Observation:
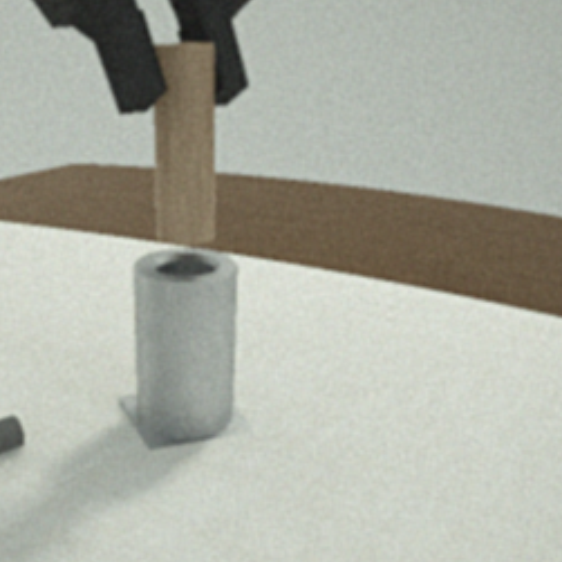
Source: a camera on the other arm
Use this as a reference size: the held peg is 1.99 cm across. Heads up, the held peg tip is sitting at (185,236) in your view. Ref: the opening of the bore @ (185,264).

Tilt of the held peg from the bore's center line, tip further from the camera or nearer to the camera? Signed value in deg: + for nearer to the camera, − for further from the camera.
0

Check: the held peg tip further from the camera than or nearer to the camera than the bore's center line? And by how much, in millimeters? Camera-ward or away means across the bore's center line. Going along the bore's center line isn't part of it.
Unclear from this view: probably between 3.0 mm nearer and 7.0 mm further. I'd look again from closer, or from another side.

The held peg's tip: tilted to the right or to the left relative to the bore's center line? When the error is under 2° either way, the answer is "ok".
ok

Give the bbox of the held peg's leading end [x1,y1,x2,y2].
[156, 228, 214, 245]

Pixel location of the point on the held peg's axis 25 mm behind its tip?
(184,165)

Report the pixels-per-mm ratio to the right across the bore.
2.9

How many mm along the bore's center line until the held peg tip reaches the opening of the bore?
10.2 mm

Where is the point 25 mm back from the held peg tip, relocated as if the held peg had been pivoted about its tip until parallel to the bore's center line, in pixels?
(184,165)

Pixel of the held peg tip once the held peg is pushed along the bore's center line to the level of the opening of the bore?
(185,264)
